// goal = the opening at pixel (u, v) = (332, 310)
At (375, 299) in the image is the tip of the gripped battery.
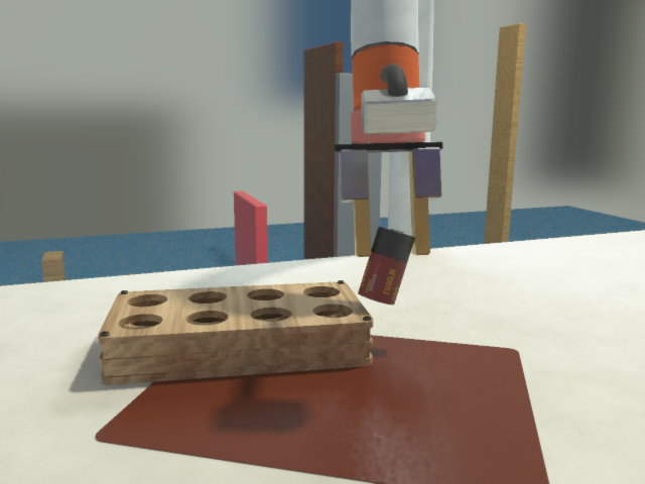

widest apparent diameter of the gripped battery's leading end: 38 px
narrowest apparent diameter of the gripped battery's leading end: 4 px
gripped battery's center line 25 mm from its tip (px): (384, 271)
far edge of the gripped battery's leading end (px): (374, 296)
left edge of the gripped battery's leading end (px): (357, 293)
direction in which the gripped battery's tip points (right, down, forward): [-0.29, 0.96, 0.05]
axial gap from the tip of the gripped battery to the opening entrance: 0.7 cm
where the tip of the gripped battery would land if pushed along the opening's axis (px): (375, 306)
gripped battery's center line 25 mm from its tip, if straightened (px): (376, 271)
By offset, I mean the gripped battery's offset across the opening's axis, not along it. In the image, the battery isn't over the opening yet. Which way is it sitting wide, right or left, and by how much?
Right, 37 mm
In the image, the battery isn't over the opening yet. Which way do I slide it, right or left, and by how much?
Left, 37 mm
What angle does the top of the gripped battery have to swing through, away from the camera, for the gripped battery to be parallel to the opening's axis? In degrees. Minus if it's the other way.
-11
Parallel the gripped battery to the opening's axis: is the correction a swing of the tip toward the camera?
no
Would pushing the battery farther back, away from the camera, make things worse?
Yes
